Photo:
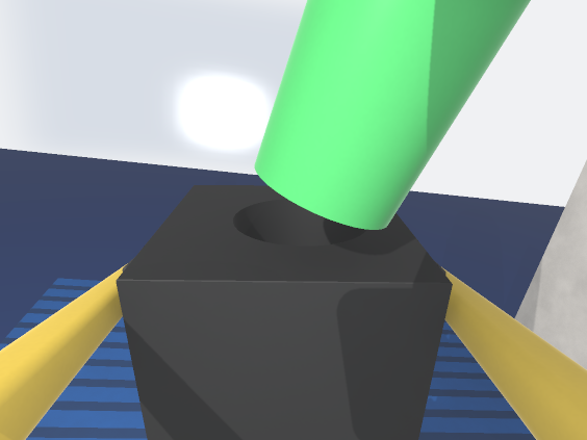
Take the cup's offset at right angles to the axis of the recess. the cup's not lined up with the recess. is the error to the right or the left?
to the right
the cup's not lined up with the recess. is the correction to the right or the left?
to the left
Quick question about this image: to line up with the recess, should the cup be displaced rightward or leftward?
It should be displaced leftward.
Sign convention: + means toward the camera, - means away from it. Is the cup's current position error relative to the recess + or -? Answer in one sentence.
The error is +.
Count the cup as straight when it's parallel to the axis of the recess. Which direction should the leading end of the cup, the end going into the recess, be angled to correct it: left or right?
right
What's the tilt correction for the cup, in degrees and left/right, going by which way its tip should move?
21.5° right
